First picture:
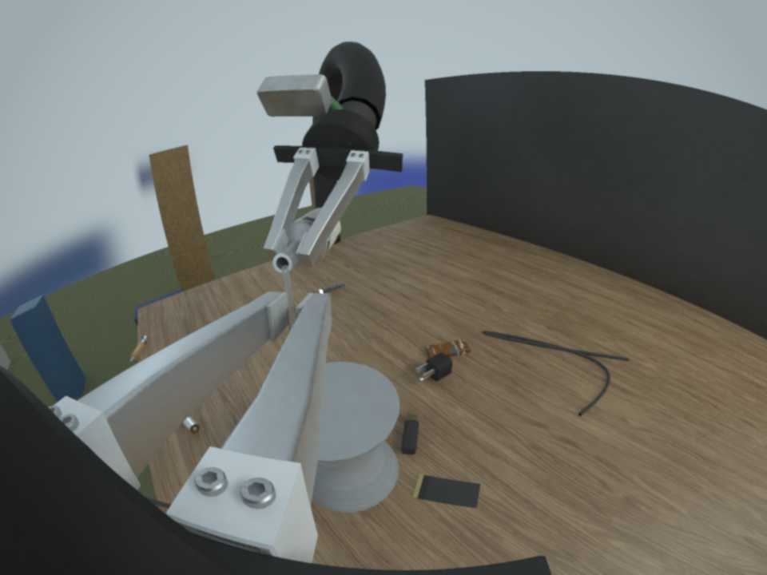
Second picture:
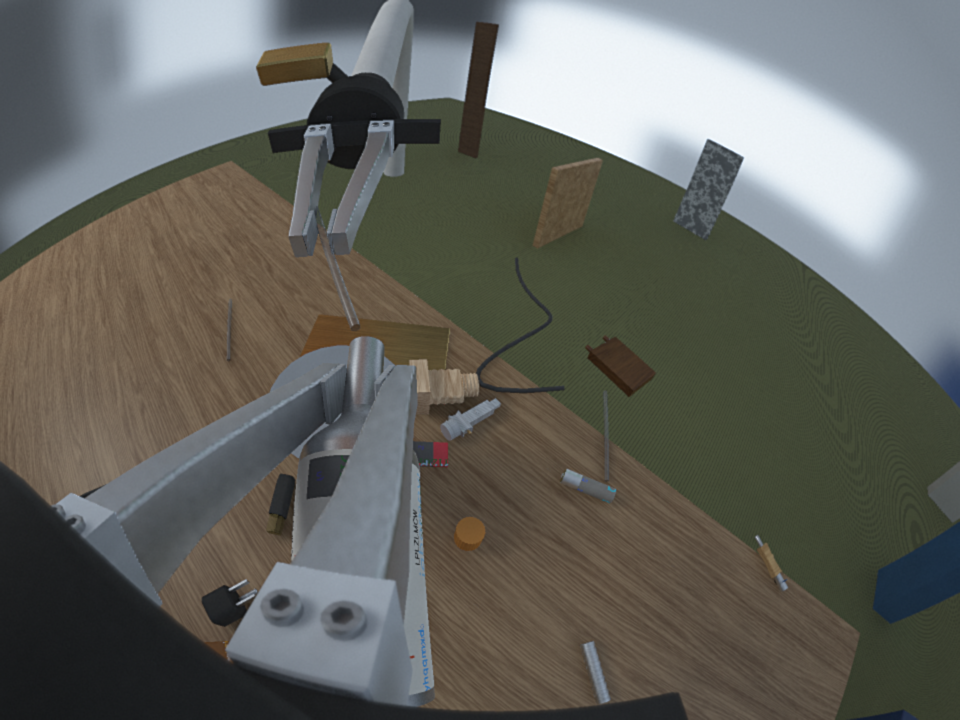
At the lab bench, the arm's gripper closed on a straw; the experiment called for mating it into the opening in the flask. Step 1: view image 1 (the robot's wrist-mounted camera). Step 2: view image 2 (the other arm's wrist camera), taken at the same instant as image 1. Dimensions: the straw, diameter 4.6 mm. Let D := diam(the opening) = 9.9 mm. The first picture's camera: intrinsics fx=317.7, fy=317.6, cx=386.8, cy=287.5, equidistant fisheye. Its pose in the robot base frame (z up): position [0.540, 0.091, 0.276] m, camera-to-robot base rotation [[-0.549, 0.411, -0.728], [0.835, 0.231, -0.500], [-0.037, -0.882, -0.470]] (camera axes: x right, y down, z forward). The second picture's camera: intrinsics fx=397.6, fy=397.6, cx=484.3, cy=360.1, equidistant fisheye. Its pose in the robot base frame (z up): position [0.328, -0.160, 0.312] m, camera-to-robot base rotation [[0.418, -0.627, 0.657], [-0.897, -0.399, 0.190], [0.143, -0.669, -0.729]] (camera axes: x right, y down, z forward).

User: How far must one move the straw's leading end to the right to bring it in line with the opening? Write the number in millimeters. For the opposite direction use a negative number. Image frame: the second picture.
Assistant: 5.8
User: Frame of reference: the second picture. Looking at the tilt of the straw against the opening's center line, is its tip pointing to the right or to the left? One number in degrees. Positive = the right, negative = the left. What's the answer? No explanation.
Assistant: 21
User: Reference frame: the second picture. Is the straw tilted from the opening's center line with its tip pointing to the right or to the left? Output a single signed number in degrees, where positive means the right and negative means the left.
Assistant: 21
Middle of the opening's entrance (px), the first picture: [282, 263]
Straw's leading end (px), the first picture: [285, 268]
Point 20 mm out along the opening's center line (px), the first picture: [272, 272]
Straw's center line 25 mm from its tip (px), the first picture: [286, 281]
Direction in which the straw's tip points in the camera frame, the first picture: [-0.34, -0.37, 0.87]
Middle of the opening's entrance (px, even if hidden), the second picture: [367, 347]
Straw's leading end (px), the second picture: [355, 327]
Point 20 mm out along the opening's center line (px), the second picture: [370, 312]
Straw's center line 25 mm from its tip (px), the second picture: [342, 291]
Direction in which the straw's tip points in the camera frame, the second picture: [0.46, 0.74, -0.50]
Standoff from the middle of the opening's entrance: 11.0 mm
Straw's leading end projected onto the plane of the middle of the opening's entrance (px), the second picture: [353, 347]
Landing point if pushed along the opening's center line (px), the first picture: [290, 263]
